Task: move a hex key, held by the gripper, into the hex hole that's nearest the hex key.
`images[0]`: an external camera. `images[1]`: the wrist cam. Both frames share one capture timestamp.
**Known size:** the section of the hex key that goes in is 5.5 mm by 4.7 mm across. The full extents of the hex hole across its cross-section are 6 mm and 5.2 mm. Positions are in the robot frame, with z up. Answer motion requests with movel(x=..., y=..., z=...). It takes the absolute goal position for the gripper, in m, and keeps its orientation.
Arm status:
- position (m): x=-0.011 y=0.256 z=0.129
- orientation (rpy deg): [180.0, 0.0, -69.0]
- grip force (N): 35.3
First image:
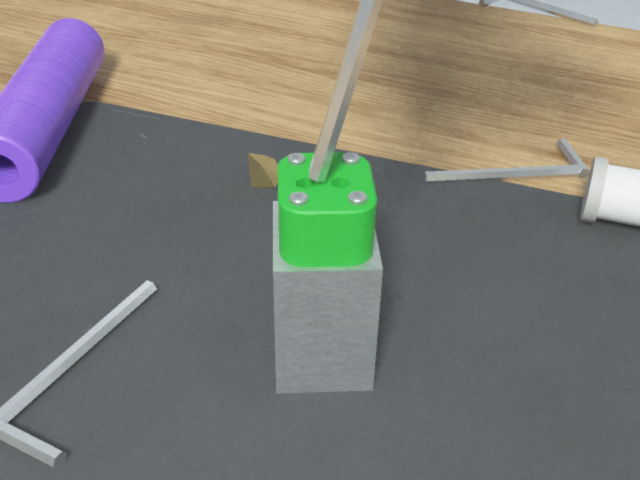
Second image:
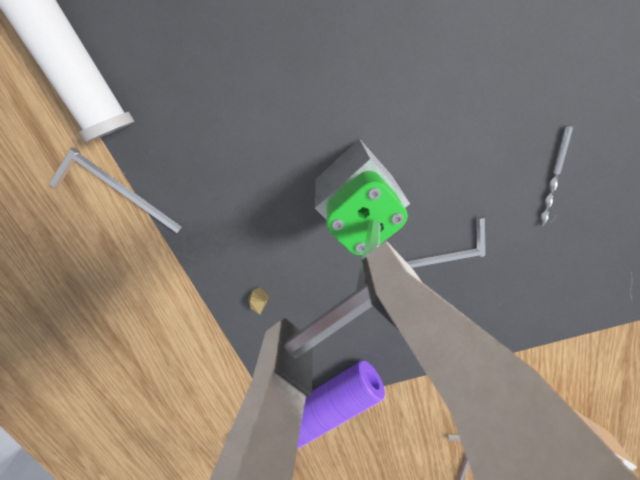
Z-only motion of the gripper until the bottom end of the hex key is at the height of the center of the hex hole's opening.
movel(x=-0.011, y=0.256, z=0.127)
